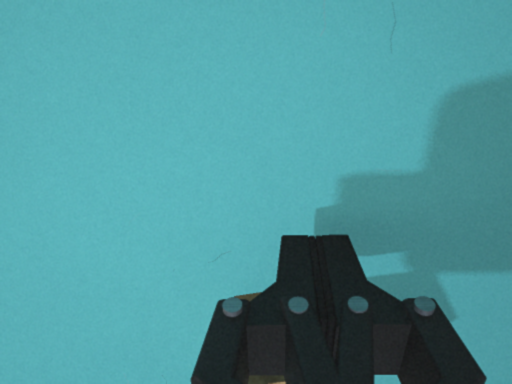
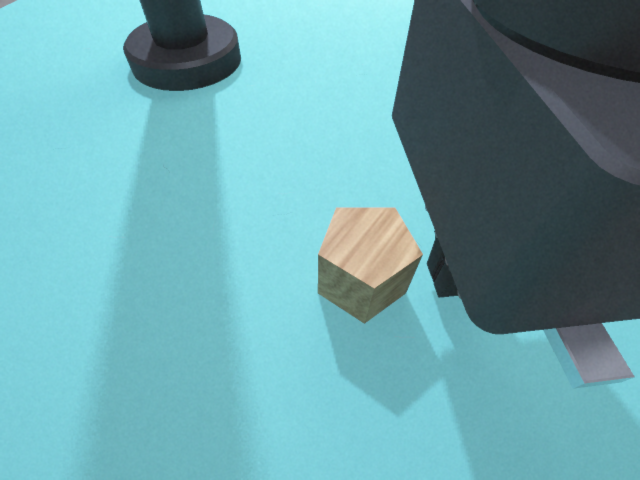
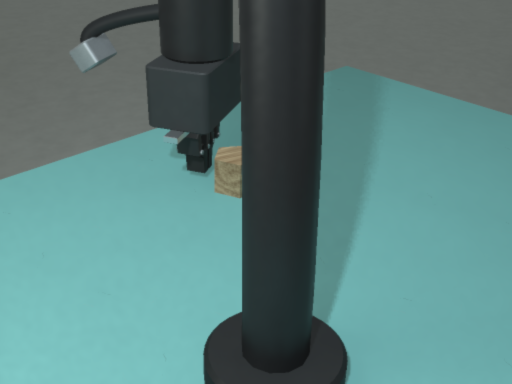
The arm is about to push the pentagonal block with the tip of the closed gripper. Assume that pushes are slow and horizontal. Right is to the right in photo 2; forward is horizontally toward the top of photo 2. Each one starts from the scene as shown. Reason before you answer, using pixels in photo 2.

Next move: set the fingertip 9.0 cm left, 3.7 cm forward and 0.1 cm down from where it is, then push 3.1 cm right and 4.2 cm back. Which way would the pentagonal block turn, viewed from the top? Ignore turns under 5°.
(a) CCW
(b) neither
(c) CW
Center of mass: (364, 262)
Path: (269, 218) to (327, 287)
Looking along the push, its line passes 1.9 cm right of the center of mass.
Pushing on the right turns it counterclockwise.
Answer: a

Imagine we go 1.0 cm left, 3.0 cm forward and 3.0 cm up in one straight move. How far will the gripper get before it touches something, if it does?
Path of the gripper's tip: (451, 277) to (435, 188)
Height above the table: 1.0 cm to 3.9 cm
Nothing is in the way.
Answer: All the way

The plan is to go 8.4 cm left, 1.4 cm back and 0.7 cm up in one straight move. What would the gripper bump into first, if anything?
Path of the gripper's tip: (451, 277) to (270, 295)
Height above the table: 1.0 cm to 1.7 cm
After 0.9 cm, a finger hits the pentagonal block at (417, 245).
Answer: The pentagonal block

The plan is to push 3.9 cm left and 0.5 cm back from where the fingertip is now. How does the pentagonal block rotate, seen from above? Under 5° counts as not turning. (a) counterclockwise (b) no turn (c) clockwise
Center of mass: (364, 262)
Path: (451, 277) to (369, 286)
Looking along the push, its line passes 0.8 cm left of the center of mass.
Pushing on the left turns it clockwise.
Answer: c

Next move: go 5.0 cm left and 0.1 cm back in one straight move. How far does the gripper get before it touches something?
Path of the gripper's tip: (451, 277) to (347, 278)
Height above the table: 1.0 cm to 1.0 cm
After 1.0 cm, a finger hits the pentagonal block at (414, 242).
Answer: About 1.0 cm
